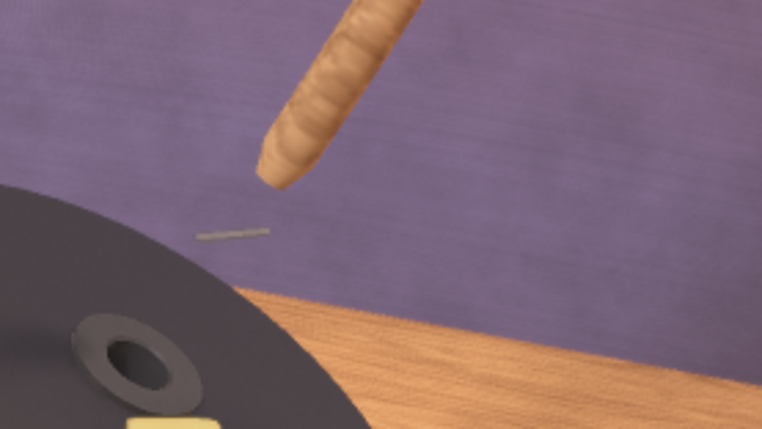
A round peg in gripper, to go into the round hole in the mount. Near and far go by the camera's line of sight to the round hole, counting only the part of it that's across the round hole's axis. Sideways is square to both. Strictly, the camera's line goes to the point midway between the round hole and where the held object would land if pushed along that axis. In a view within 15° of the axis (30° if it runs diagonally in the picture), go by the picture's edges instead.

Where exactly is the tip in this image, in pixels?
(270, 180)

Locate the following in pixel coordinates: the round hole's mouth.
(139, 362)

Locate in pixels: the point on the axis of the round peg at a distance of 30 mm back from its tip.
(360, 44)

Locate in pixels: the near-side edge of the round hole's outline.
(129, 378)

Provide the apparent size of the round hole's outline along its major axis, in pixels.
71 px

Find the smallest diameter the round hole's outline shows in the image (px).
37 px

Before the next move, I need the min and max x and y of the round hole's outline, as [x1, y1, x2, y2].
[108, 338, 170, 387]

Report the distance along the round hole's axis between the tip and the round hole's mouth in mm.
40.1 mm

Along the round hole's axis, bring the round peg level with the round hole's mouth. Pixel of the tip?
(166, 339)

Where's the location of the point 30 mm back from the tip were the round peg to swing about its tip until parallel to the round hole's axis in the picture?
(355, 43)

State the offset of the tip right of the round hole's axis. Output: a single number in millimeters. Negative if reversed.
1.9

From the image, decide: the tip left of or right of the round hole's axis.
right

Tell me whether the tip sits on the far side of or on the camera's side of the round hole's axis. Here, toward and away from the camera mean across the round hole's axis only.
far side

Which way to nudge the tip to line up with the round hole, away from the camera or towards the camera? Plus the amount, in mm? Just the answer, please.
towards, 12.9 mm

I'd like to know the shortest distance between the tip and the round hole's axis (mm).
13.0 mm
